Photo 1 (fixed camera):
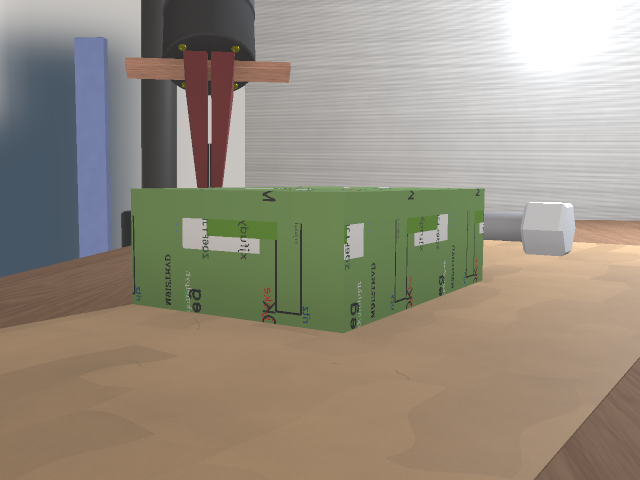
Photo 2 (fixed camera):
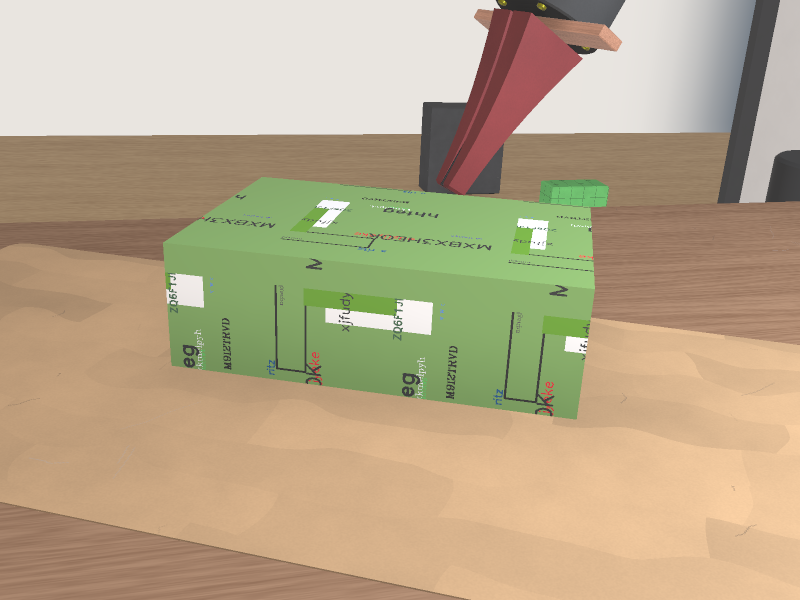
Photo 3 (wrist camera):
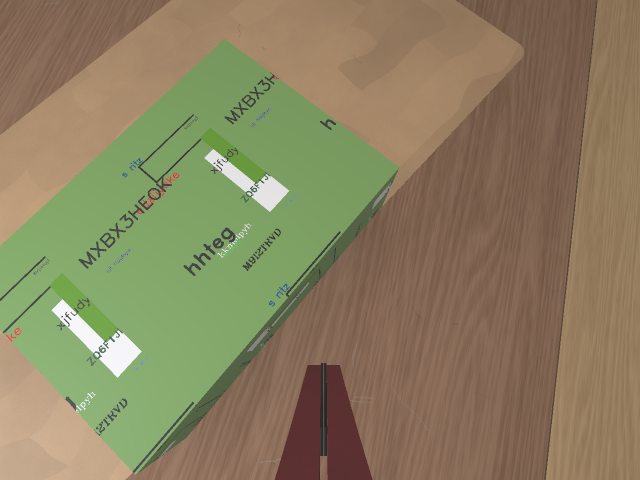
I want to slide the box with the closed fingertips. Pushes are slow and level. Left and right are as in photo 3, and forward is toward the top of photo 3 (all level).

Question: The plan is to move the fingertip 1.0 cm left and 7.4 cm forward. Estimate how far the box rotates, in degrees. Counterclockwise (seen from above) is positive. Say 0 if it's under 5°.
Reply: 19

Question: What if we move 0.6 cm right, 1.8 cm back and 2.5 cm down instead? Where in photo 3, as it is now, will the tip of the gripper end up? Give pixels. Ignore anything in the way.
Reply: [337, 409]

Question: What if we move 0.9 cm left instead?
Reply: [302, 374]

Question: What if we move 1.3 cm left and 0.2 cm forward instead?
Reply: [293, 369]
